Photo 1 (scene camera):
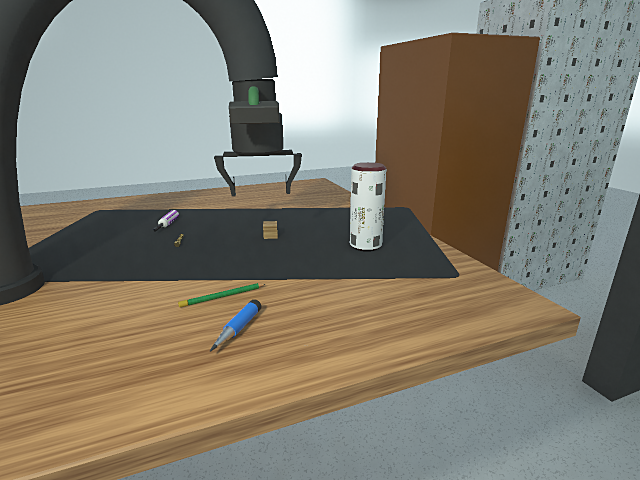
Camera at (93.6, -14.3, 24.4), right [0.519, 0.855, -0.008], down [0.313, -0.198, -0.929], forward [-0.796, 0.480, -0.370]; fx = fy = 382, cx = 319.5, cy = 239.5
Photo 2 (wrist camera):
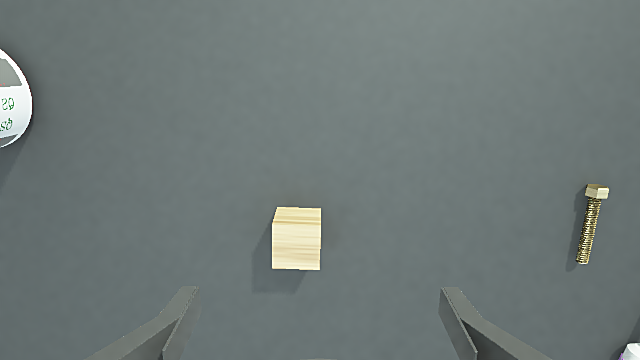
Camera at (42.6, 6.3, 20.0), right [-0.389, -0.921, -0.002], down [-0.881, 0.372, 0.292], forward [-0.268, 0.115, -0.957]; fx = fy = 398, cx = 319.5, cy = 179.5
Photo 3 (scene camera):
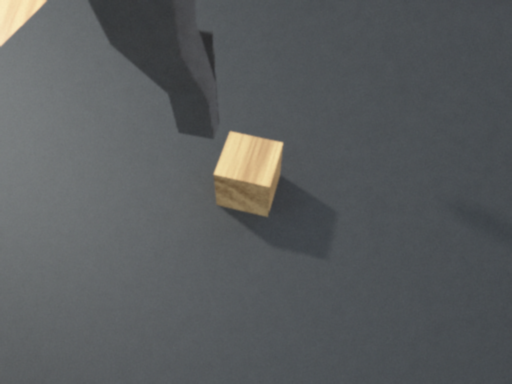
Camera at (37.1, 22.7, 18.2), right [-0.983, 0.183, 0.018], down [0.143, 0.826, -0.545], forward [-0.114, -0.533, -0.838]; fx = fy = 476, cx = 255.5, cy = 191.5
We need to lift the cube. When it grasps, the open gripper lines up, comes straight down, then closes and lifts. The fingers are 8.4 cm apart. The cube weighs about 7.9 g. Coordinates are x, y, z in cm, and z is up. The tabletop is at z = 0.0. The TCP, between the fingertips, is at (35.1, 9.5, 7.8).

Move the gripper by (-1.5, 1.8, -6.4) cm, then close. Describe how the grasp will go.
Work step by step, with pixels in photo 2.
Open fingertips: (219, 263) and (381, 263)
Their height above the table: 1.4 cm
Way in: clear.
The fingers overlap it by 0.9 cm from their tips.
Width at the pads: 2.3 cm
Once gripped, the pads press on it head-on.
Weight: about 7.9 g
Center of mass: (297, 237), 1.1 cm horizontally from the middle of where it's gripped
The pads can hold that.
Answer: It's held firmly, and lifts cleanly.
